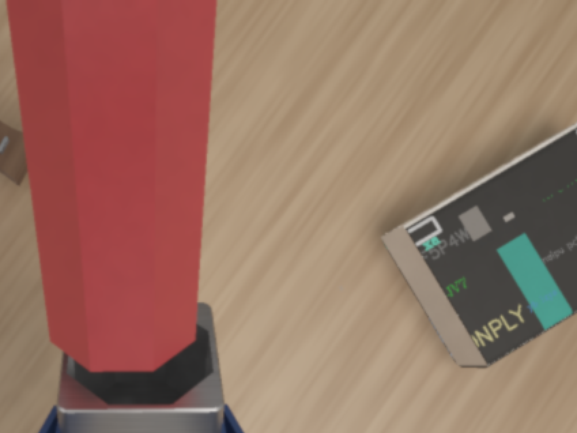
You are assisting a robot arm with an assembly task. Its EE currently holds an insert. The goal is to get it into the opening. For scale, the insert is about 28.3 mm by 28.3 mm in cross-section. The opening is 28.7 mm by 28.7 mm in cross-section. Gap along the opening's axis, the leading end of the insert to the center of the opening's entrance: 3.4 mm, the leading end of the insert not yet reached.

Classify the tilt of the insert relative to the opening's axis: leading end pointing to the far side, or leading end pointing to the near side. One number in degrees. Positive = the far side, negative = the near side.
0

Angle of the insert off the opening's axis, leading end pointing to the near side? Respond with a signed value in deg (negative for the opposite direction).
0

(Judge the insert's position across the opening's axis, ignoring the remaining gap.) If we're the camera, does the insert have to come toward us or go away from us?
toward us
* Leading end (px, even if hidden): (123, 325)
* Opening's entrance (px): (140, 351)
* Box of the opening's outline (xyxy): [67, 305, 212, 405]
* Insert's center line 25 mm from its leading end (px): (119, 220)
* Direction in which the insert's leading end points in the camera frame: [0.00, 0.75, 0.67]
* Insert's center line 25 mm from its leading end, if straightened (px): (119, 220)
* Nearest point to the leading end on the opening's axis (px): (139, 339)
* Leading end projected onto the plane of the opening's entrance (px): (123, 337)
